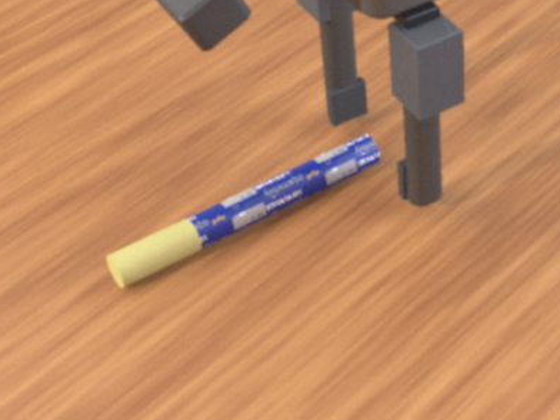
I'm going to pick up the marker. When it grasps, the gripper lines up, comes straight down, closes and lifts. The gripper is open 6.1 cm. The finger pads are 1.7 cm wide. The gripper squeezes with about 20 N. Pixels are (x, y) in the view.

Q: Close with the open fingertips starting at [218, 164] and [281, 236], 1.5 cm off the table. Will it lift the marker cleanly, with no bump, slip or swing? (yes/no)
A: no
